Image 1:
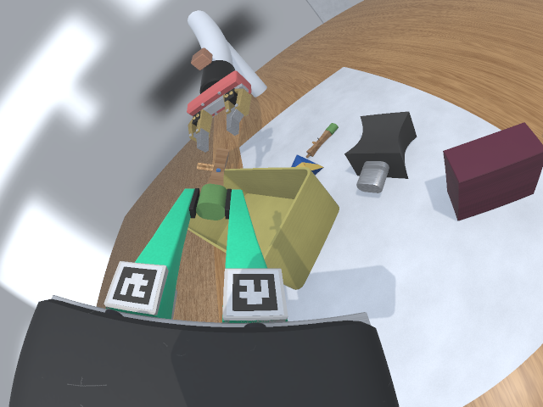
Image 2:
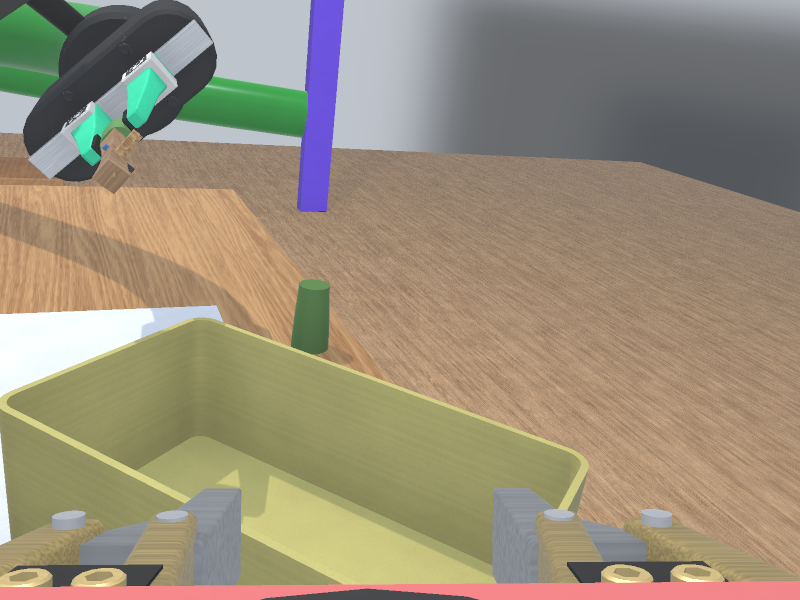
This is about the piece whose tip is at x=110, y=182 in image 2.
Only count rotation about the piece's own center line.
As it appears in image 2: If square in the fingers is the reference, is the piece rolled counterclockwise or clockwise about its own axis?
counterclockwise
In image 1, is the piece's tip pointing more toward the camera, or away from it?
away
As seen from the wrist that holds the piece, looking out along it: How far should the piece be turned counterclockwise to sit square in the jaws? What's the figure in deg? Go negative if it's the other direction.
8
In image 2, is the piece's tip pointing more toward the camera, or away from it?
toward
